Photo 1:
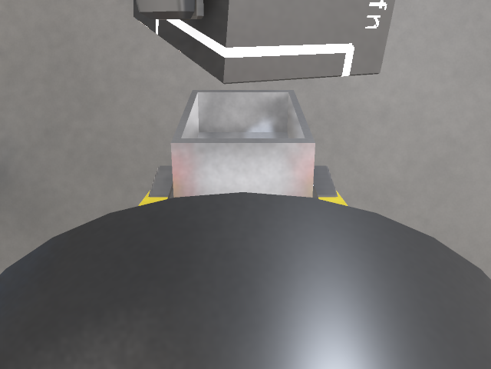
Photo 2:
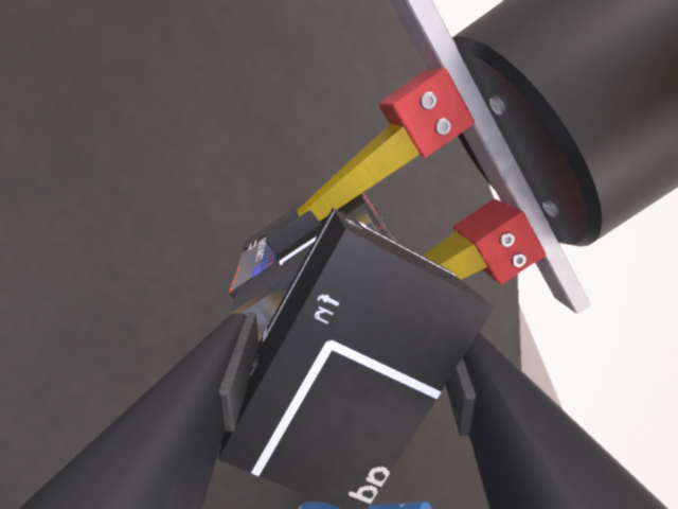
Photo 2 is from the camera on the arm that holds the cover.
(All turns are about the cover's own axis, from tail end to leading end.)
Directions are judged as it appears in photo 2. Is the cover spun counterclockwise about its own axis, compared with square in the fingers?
No

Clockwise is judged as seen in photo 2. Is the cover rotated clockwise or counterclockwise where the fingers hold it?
Clockwise

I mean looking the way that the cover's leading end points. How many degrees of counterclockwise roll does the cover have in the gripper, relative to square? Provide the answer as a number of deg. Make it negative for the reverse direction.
-29
